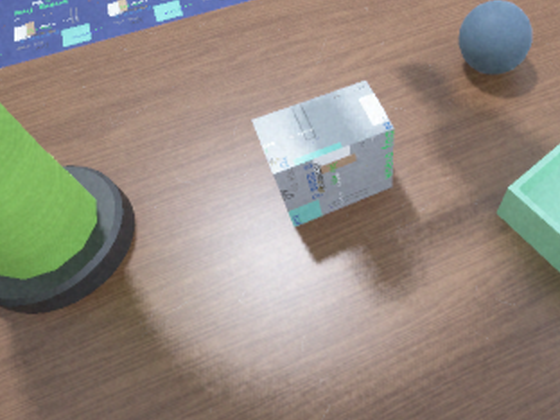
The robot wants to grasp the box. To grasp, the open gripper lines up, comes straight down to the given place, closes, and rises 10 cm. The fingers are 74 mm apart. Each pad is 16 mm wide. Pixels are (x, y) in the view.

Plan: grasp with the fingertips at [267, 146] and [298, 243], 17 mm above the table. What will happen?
It's held firmly, and lifts cleanly.
